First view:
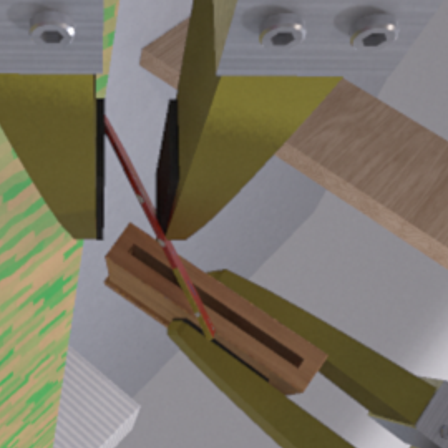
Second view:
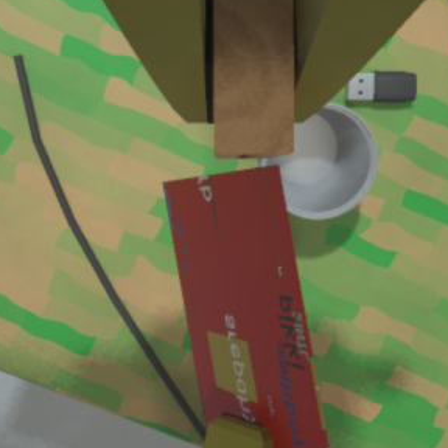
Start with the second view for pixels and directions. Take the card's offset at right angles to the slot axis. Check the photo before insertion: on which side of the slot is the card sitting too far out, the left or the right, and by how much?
The left, 7.2 mm
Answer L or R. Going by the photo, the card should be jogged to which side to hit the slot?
R
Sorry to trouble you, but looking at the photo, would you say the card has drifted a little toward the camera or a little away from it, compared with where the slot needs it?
away
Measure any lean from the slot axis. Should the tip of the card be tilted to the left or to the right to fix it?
The tip should be tilted to the right.
